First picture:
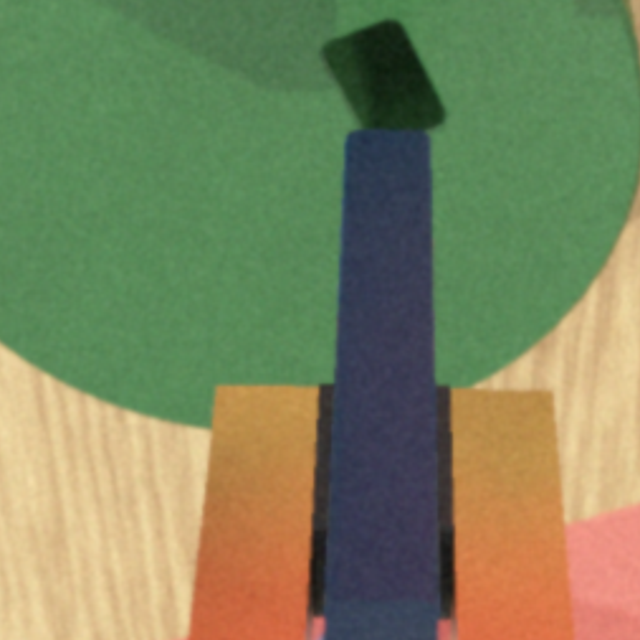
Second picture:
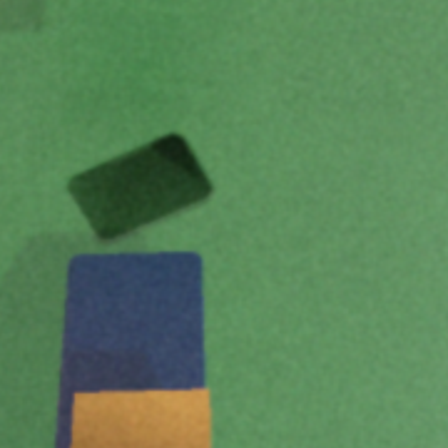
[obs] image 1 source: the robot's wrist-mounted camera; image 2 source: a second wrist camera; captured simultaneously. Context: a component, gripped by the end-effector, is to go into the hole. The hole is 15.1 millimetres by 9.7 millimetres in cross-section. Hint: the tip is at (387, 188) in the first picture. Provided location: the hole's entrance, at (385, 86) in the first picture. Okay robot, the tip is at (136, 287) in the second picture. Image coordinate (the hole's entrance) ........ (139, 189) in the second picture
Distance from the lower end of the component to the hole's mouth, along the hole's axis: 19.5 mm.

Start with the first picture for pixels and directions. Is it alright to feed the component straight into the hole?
Not yet. Turn the component 25° anticlockwise, as seen from its tail end. Then push it straight in.
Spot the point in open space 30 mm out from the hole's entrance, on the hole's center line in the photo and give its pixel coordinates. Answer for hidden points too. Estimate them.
(383, 249)
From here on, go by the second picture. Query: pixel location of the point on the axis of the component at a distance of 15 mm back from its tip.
(134, 374)
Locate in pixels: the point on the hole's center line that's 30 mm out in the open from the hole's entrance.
(135, 349)
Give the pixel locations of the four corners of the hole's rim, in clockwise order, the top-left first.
(61, 183), (178, 130), (216, 196), (101, 245)
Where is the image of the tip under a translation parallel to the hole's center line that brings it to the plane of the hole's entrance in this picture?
(138, 187)
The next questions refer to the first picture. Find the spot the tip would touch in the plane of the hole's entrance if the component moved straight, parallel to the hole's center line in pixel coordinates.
(388, 86)
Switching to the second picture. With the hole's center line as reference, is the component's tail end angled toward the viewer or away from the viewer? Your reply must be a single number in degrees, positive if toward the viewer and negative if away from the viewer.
0
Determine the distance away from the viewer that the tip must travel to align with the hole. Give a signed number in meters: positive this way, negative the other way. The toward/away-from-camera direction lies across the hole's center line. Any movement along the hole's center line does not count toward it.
+0.0003
